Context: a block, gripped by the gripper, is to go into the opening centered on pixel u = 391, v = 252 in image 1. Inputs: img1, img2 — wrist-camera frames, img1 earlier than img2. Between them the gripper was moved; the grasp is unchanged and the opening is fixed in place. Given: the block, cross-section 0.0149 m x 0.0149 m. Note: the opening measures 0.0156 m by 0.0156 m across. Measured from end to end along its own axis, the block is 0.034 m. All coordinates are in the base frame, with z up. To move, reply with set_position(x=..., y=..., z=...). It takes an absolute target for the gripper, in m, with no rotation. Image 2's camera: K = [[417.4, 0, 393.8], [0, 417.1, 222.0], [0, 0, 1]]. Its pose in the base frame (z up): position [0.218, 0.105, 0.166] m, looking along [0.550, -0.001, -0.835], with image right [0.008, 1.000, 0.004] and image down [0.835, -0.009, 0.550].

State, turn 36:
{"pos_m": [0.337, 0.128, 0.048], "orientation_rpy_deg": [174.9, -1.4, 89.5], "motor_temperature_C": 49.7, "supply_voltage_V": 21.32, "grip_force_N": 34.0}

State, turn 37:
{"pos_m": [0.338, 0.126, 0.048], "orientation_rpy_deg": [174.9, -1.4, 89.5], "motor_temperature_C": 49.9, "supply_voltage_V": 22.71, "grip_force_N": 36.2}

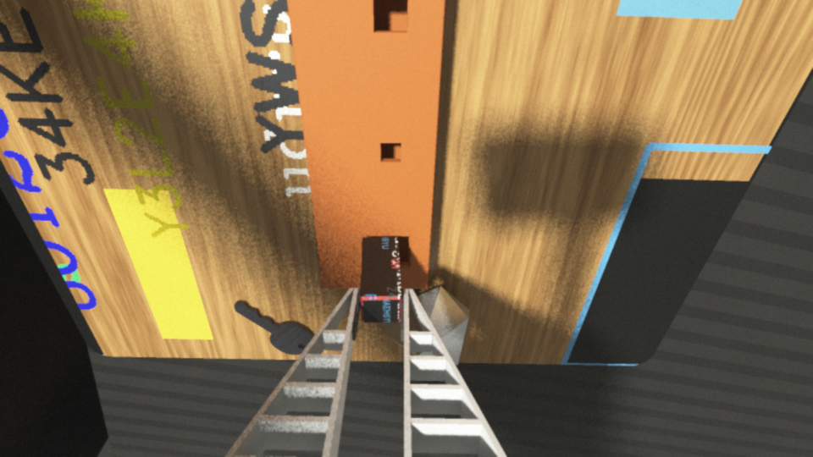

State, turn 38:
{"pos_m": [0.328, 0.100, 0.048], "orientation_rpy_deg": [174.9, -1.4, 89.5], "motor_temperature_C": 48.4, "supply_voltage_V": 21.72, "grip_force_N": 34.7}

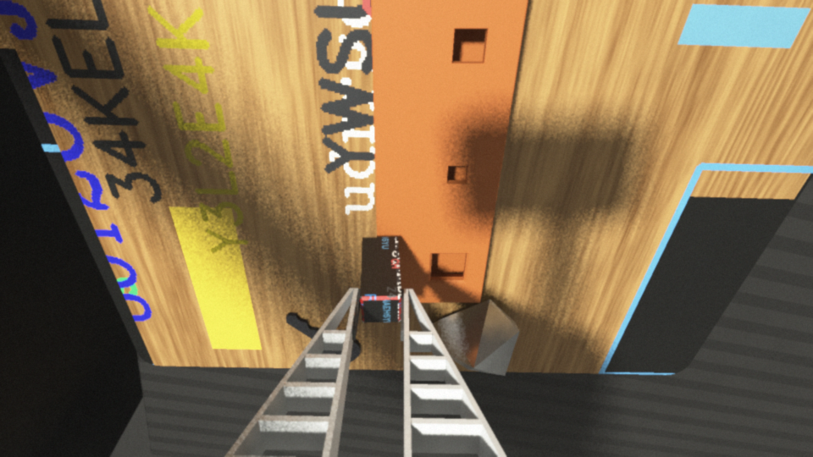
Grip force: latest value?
34.7 N
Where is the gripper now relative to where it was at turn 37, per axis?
[-0.010, -0.026, 0.000]
